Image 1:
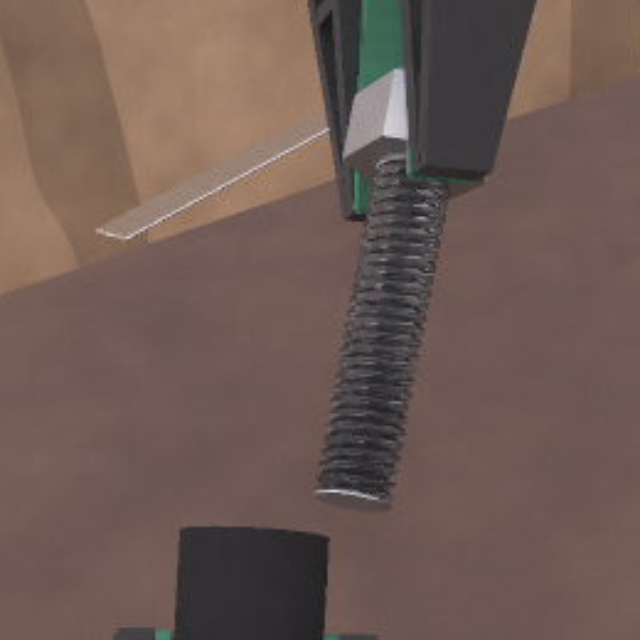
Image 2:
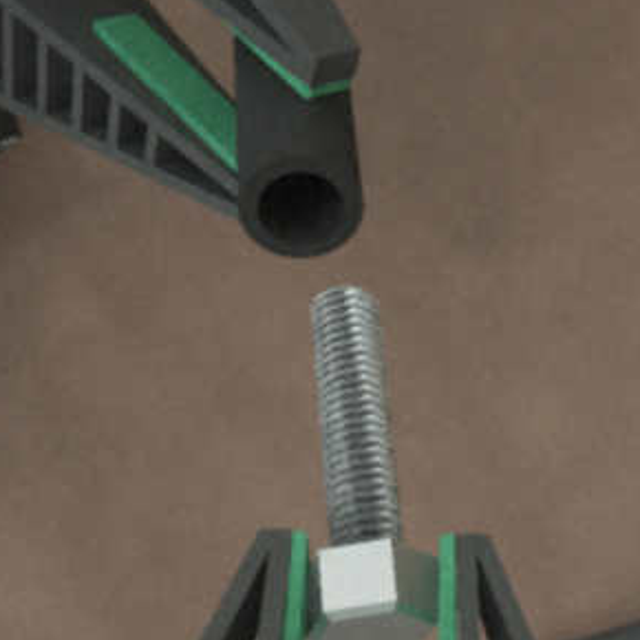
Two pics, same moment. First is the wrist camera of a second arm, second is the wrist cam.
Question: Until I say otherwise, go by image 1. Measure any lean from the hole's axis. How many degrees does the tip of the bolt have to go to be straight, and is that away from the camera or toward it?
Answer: 2°, away from the camera

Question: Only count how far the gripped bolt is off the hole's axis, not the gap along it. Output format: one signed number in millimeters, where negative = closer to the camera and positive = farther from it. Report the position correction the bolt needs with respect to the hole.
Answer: -5.3

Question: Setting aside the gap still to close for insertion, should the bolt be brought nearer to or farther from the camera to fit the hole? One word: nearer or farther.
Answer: nearer

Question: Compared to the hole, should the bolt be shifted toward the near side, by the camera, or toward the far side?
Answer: Toward the near side, 5.3 mm.

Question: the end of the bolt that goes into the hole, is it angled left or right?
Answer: left

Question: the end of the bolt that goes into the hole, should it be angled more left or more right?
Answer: right

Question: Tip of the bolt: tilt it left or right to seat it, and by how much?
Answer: Right by 7°

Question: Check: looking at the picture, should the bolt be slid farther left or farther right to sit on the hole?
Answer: Farther left

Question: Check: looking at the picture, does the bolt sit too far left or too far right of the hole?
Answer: Too far right

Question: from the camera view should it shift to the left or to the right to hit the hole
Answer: to the left
